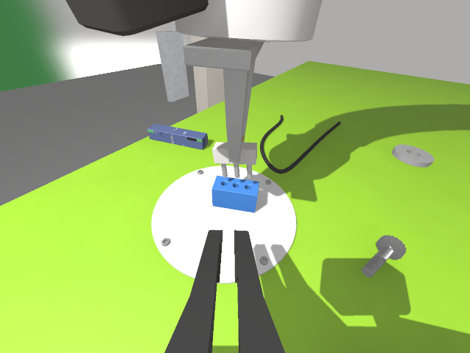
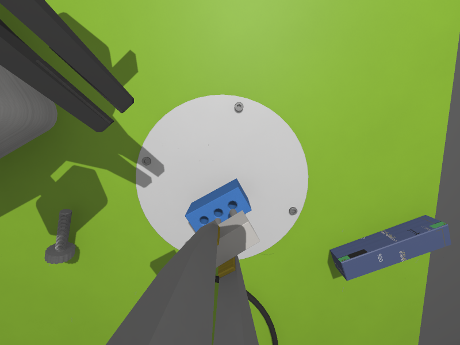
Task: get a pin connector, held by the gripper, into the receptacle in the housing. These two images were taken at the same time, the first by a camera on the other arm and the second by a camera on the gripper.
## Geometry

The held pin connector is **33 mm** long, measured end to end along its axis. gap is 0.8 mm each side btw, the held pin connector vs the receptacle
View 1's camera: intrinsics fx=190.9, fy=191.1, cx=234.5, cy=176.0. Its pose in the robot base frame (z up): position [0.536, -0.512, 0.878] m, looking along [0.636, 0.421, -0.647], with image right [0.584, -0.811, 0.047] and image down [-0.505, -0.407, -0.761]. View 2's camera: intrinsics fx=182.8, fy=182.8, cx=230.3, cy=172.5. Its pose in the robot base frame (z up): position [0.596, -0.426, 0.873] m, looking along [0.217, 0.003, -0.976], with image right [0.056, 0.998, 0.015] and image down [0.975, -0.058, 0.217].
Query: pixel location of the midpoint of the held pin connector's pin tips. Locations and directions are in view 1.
[237, 176]
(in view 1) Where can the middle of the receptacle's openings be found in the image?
[236, 184]
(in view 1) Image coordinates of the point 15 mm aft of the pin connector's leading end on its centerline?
[236, 163]
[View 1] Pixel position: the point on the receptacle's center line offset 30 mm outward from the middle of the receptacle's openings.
[237, 160]
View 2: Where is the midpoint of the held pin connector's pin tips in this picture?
[217, 221]
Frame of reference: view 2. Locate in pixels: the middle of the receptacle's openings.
[218, 213]
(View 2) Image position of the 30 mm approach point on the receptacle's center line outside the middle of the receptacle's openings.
[215, 236]
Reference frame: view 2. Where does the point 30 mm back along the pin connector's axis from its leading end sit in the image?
[222, 247]
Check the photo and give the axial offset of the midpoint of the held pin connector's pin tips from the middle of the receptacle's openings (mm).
10 mm
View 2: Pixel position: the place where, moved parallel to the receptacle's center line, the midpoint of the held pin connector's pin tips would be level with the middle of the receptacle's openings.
[218, 214]
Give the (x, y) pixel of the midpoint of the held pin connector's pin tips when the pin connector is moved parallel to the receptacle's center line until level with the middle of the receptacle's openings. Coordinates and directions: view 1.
[236, 184]
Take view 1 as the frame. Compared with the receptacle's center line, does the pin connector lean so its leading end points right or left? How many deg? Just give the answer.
Right, 7.1°
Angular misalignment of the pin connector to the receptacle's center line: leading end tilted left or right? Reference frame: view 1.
Right
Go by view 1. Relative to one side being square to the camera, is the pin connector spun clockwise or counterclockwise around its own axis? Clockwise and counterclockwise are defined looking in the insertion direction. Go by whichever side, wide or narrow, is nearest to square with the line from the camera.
Clockwise
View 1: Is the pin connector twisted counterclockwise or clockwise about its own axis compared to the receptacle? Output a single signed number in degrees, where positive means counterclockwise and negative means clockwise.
0.0
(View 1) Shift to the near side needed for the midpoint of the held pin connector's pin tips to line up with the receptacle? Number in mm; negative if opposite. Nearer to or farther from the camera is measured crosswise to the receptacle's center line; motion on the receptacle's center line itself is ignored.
1
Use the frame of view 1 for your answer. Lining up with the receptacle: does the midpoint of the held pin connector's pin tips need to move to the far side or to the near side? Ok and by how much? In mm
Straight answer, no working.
Near side, 1 mm
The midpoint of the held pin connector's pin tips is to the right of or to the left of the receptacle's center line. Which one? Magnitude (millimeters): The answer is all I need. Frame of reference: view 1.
0 mm
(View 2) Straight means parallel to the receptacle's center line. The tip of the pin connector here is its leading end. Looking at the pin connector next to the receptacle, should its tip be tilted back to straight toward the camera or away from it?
Its tip should be tilted back toward the camera.
